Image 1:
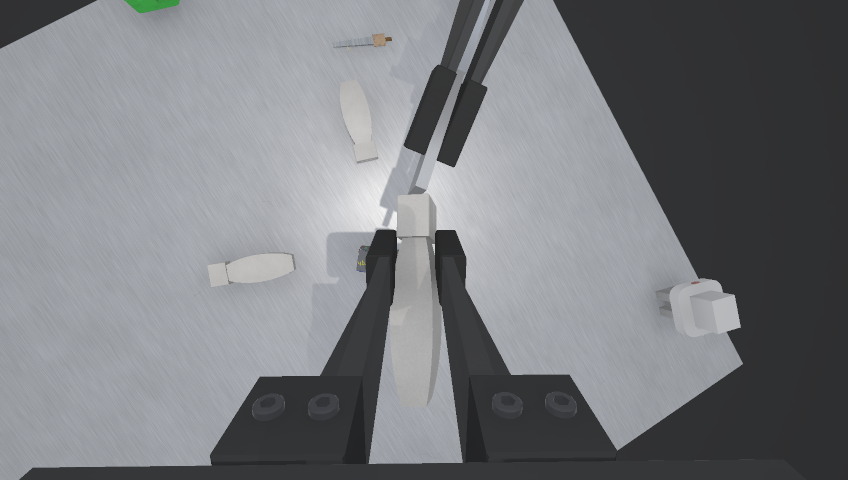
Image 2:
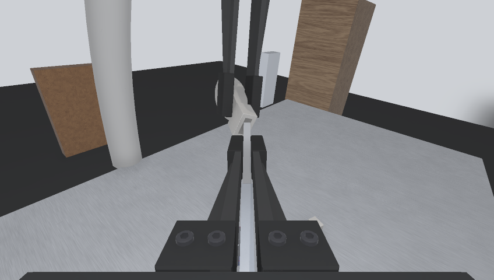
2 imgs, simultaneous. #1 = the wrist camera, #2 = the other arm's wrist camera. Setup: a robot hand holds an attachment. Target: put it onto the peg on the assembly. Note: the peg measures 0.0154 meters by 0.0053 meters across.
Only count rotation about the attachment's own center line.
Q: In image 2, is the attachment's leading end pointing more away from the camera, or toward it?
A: toward
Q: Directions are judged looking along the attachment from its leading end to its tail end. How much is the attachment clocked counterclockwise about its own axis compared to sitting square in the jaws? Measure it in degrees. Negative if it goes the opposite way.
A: -11
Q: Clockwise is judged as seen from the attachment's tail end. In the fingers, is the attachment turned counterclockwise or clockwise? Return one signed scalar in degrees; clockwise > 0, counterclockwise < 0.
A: -11
